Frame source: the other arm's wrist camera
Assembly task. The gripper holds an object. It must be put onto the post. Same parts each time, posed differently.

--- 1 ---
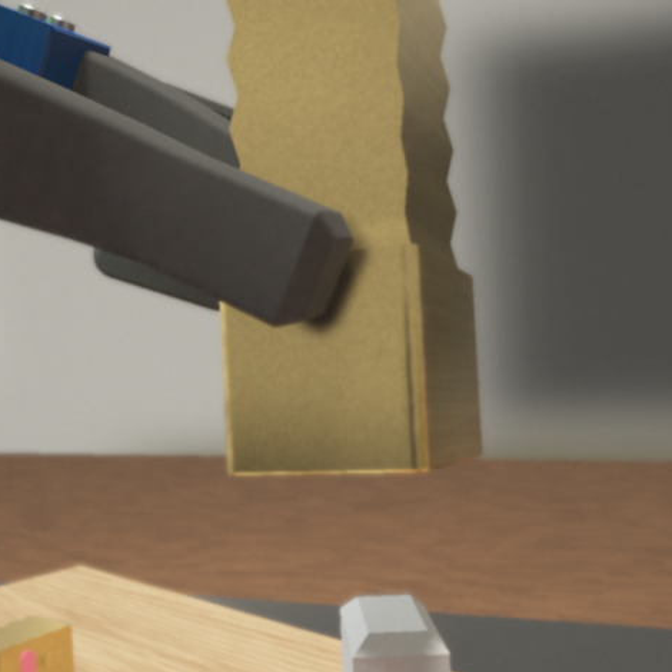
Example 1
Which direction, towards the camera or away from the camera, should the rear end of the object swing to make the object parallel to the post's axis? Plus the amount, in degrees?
6° towards
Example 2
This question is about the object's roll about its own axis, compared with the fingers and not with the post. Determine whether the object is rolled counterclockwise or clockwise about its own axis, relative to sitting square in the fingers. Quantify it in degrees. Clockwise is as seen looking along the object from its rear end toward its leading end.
0°
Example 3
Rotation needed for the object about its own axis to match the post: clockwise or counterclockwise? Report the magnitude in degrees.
24° counterclockwise
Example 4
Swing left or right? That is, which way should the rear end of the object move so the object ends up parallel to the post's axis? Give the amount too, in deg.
1° right
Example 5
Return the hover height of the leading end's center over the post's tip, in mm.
17.6

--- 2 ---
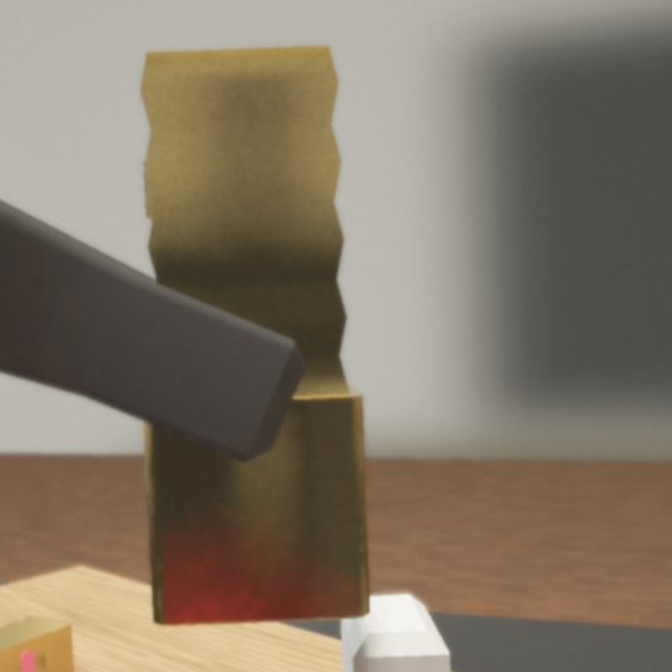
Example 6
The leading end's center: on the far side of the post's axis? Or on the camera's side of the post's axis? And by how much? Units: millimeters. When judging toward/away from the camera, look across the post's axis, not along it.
1.7 mm to the camera's side
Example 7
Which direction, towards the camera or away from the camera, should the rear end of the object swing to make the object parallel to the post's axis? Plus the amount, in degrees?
0°
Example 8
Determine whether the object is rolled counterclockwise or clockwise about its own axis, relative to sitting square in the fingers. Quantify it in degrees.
0°
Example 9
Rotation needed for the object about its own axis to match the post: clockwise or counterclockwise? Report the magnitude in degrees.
1° clockwise
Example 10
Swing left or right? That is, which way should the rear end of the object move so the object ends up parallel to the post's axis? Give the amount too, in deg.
0°
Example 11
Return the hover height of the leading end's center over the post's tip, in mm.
4.5

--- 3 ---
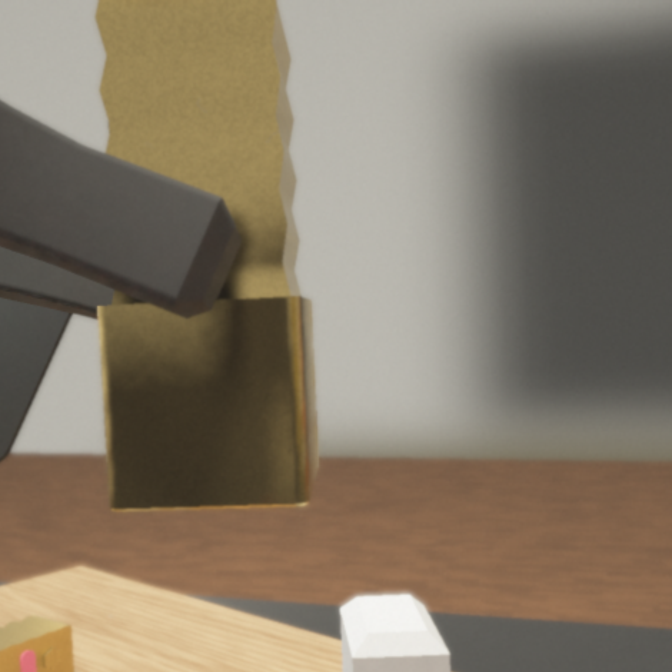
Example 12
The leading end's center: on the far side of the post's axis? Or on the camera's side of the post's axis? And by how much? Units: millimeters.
6.1 mm to the far side
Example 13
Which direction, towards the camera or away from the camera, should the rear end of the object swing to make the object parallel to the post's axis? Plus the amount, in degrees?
0°
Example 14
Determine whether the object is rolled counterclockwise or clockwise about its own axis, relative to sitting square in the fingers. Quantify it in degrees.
0°
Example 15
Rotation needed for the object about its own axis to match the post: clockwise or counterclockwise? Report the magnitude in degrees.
5° counterclockwise
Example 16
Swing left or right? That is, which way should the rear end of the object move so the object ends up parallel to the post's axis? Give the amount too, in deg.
0°
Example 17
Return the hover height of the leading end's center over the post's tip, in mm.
14.7

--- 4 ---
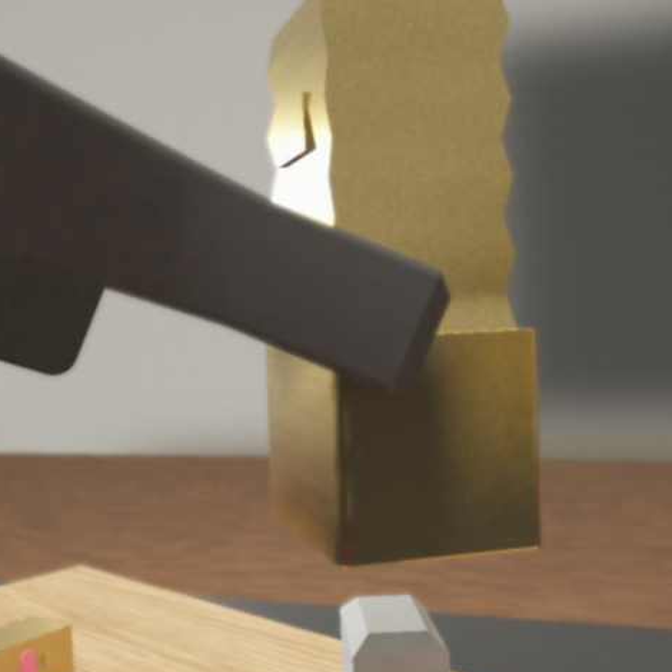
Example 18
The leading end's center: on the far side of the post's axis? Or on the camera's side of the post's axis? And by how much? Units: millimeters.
1.6 mm to the camera's side
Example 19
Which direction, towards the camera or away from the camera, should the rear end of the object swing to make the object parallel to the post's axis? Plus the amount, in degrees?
0°
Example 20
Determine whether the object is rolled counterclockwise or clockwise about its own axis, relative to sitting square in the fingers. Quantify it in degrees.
19° counterclockwise
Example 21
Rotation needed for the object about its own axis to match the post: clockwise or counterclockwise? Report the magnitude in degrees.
14° clockwise
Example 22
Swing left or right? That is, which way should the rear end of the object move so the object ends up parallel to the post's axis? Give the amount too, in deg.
0°
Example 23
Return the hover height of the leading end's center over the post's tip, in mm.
10.4

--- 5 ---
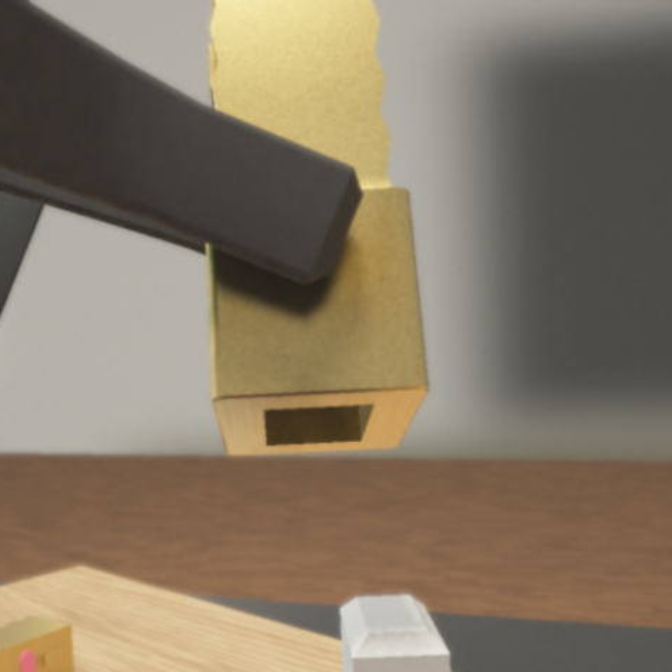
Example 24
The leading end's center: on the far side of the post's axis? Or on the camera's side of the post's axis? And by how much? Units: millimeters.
1.0 mm to the camera's side
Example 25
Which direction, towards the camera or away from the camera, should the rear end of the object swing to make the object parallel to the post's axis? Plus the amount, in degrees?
20° towards
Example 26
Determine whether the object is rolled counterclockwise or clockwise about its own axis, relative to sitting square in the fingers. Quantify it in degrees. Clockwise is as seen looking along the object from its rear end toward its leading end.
0°
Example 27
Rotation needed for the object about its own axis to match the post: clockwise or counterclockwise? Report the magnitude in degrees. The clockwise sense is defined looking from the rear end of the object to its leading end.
0°
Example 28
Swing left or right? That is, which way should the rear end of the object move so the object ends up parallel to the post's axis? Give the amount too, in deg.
2° right
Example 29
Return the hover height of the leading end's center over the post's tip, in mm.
22.4

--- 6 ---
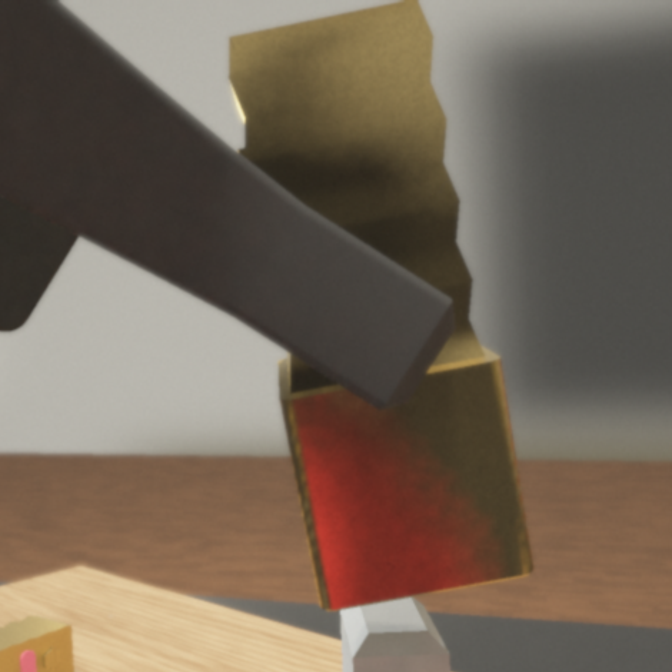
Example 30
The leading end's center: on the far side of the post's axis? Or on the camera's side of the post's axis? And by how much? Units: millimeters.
0.3 mm to the far side
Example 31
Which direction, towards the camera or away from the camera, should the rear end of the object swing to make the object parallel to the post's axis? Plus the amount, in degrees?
6° away
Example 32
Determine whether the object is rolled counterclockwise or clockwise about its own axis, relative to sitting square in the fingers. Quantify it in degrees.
0°
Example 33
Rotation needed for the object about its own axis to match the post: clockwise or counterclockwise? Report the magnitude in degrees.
1° counterclockwise
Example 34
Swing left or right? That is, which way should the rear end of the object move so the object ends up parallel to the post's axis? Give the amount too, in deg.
8° right
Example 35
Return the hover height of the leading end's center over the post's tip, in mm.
7.8

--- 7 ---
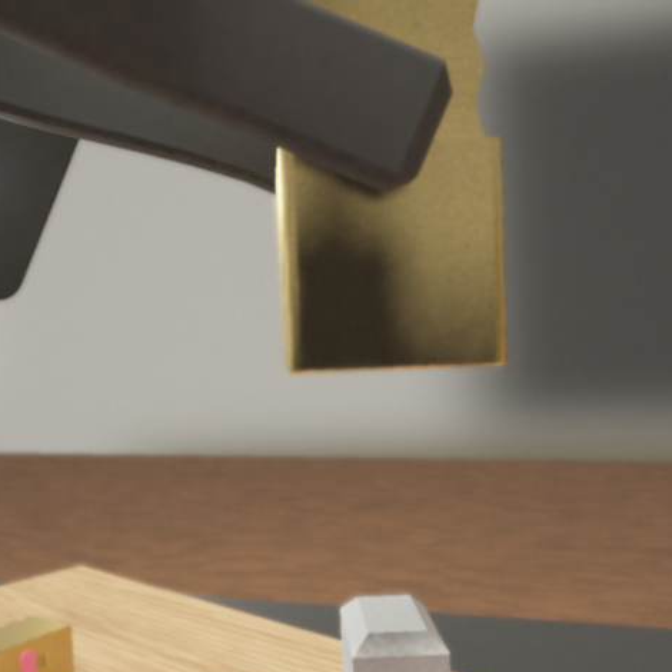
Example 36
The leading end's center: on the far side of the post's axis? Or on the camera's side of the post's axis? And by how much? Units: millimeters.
0.0 mm
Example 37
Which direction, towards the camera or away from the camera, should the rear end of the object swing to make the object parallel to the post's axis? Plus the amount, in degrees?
0°
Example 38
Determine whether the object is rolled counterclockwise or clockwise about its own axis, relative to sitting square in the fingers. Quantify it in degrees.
0°
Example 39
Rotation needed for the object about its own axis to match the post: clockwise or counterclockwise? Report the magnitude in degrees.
0°
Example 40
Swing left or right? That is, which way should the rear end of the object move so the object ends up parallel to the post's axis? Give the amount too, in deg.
0°
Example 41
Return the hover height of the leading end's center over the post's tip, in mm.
29.6

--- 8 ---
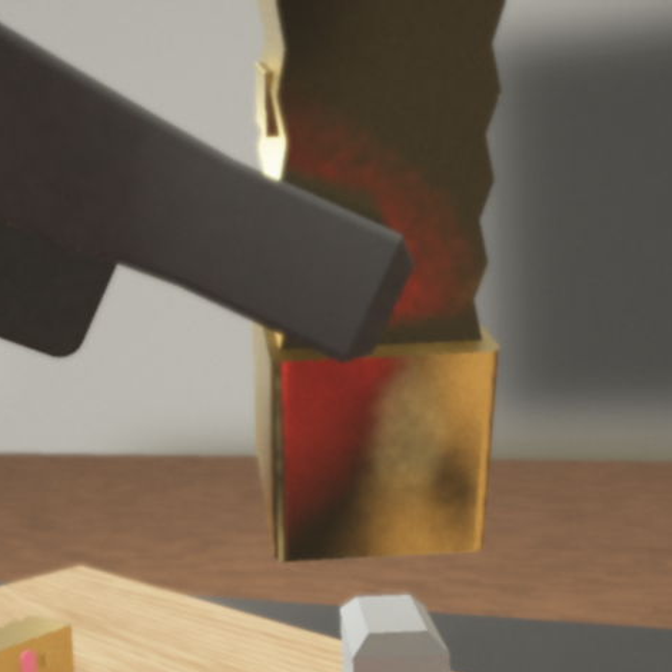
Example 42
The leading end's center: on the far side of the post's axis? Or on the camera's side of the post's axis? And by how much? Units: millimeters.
1.2 mm to the far side
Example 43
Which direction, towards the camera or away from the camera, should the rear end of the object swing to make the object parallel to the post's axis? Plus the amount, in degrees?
19° away
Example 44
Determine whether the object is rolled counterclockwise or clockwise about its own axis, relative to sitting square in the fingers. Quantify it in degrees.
12° counterclockwise
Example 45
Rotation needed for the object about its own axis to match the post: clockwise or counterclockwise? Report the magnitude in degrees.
4° clockwise
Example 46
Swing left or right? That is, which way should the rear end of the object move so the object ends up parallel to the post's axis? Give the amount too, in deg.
3° left
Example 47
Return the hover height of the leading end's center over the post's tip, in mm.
14.5
